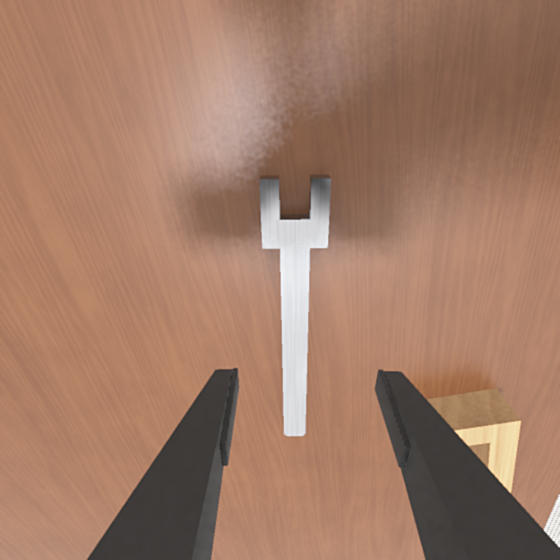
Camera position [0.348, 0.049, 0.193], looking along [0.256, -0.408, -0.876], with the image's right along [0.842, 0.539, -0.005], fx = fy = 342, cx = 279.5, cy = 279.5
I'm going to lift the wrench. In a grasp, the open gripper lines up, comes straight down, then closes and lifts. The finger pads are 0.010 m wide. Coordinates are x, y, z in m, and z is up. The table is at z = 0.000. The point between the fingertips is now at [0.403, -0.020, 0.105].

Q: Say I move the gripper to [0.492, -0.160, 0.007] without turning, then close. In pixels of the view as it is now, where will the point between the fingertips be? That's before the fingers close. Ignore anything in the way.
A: [291, 438]

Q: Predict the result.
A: The fingers miss it, and close on air.

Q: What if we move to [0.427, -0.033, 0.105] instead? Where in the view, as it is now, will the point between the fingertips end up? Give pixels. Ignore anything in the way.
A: [341, 424]

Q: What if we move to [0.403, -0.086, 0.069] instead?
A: [230, 405]

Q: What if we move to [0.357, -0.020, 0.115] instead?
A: [179, 339]

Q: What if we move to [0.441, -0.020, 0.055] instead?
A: [363, 336]

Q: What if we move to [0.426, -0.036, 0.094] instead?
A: [329, 405]

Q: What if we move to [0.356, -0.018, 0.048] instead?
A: [218, 243]

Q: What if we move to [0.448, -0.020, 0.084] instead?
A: [390, 384]
